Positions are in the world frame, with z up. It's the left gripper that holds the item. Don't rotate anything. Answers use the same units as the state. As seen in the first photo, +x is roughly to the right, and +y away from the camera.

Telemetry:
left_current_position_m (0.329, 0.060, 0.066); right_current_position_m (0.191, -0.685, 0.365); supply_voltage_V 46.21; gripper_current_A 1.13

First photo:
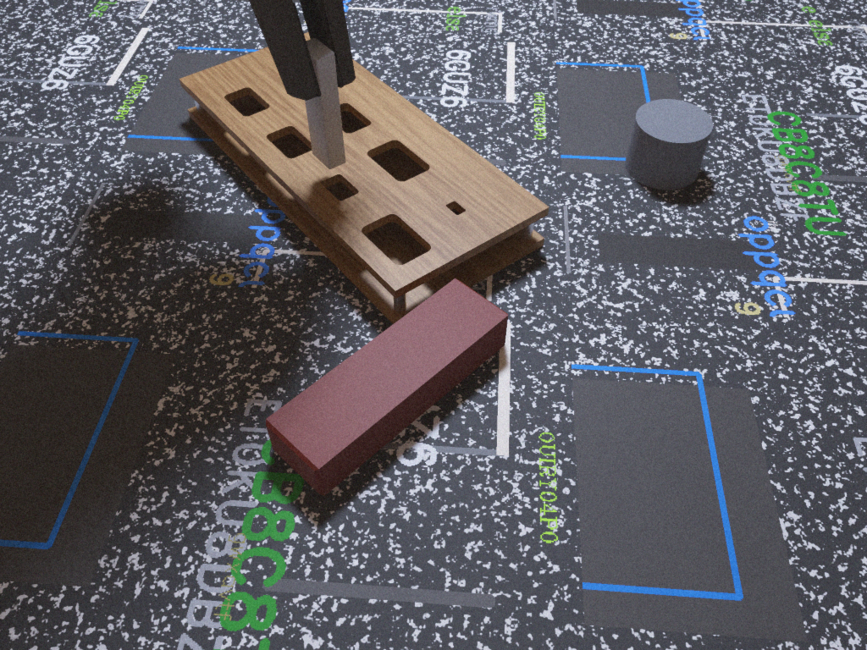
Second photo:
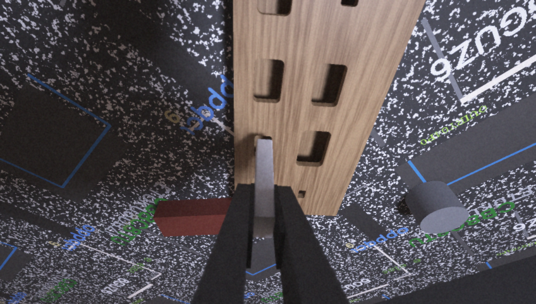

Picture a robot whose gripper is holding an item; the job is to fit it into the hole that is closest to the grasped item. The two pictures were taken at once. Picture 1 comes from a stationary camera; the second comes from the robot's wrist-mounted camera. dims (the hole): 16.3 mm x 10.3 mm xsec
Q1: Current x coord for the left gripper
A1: 0.329 m
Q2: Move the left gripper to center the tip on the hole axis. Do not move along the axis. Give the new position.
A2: (0.333, 0.054, 0.066)
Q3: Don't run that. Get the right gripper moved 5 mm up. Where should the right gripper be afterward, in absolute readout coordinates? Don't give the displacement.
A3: (0.191, -0.685, 0.370)
